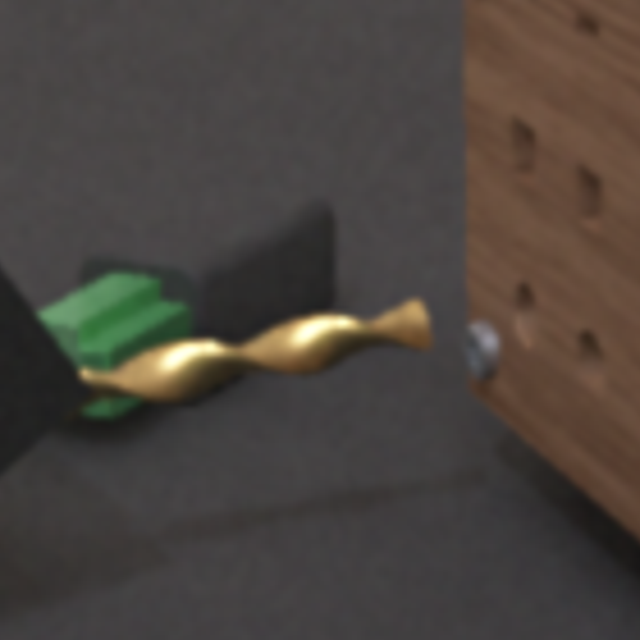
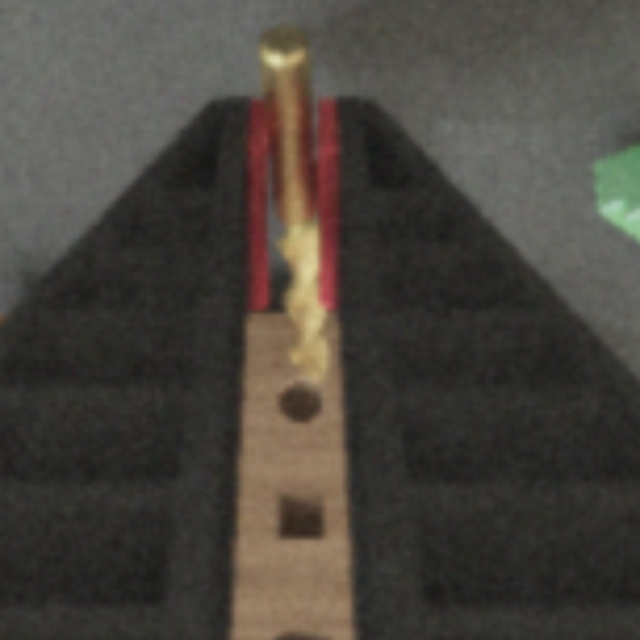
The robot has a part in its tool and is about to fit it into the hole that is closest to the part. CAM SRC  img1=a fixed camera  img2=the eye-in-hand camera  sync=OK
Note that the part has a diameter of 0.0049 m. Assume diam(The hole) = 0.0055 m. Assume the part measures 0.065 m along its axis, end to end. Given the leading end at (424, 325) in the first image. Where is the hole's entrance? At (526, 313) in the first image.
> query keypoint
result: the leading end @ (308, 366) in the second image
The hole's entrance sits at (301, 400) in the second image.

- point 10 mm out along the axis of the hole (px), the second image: (301, 364)
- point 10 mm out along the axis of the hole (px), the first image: (420, 329)
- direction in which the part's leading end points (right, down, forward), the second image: [0.04, 0.66, 0.75]
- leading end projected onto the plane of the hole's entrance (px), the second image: (308, 400)
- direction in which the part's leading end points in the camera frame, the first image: [0.90, -0.10, 0.43]
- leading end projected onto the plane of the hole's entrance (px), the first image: (522, 310)
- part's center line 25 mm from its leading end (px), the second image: (300, 259)
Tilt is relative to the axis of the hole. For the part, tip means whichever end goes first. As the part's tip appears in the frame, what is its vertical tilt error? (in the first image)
Tip tilted up
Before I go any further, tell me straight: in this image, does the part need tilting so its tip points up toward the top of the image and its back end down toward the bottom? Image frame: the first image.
No
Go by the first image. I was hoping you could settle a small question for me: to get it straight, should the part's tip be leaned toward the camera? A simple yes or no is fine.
Yes
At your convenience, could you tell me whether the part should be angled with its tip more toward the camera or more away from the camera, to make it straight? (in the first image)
Toward
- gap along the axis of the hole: 9.3 mm
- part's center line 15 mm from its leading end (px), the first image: (265, 355)
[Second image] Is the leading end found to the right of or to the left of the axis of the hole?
right
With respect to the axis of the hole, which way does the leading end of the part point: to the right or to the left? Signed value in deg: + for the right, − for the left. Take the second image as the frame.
2.5
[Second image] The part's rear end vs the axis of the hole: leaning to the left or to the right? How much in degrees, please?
2.5° left
